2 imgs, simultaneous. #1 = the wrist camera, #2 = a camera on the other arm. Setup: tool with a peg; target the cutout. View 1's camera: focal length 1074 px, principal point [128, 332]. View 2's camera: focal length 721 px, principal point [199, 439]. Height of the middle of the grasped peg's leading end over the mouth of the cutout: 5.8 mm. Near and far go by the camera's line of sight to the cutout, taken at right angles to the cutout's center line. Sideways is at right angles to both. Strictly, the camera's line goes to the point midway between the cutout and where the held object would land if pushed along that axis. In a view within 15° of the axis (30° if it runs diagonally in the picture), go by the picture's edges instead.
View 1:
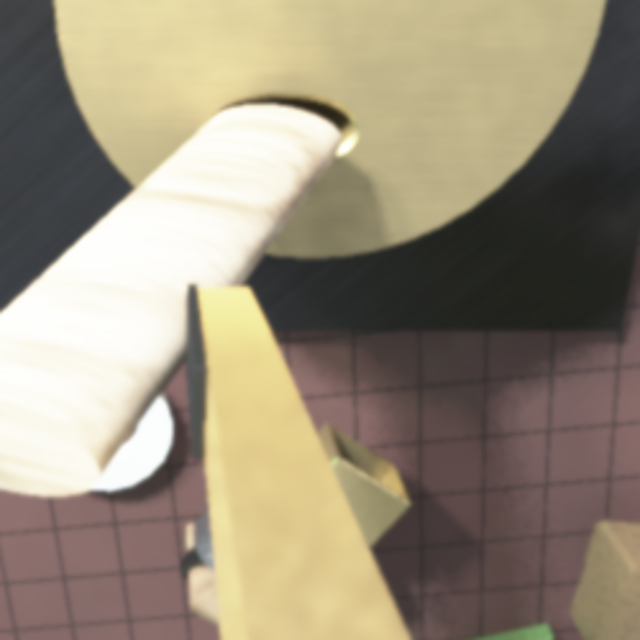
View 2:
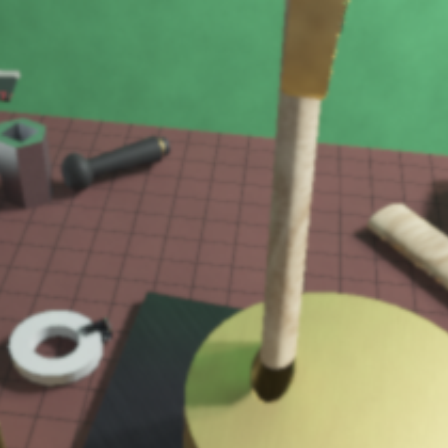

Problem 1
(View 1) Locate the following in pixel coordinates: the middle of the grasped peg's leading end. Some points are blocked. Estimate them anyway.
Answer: [274, 135]
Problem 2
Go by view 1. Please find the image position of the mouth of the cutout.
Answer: [283, 130]
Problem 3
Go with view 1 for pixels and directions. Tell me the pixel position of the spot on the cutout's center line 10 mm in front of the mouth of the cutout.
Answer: [289, 143]
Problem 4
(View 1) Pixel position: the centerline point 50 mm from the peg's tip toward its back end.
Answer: [171, 249]
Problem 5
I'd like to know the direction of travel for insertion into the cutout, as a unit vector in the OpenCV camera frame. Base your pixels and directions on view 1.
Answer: [0.02, -0.41, 0.91]
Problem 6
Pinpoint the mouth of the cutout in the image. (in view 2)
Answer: [272, 369]
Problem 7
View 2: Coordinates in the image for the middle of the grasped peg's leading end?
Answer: [278, 352]
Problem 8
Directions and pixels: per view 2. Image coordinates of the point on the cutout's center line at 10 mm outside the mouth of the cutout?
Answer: [276, 346]
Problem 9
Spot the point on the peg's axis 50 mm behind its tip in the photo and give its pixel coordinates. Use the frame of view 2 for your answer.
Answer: [292, 179]
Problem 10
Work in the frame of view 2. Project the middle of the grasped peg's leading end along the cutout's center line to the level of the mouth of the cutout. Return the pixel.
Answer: [275, 365]
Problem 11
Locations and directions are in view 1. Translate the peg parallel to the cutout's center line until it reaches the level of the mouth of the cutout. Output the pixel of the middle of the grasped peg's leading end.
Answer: [271, 127]
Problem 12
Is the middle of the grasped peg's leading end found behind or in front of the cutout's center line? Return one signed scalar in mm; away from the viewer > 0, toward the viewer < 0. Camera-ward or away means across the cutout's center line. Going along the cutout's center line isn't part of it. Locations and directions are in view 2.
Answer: 2.2
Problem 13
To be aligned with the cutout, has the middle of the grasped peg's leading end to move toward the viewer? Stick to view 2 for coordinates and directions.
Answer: yes
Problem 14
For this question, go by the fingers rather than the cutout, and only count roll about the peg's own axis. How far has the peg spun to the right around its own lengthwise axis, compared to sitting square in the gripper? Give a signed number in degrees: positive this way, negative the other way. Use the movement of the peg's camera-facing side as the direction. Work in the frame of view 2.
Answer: 1
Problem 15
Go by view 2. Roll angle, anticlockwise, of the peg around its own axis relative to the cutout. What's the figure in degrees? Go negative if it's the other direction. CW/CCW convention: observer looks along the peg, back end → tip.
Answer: 0
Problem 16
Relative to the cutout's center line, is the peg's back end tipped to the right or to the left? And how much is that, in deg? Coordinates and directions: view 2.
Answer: left, 5 degrees
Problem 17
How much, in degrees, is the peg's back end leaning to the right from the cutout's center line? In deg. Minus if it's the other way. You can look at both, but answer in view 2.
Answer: -5
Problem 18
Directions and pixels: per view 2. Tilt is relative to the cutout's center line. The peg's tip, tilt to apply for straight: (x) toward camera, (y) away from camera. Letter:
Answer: y
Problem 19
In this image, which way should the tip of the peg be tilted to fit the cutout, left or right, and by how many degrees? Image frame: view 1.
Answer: Left, 23 degrees
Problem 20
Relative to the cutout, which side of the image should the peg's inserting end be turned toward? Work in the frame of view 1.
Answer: Left
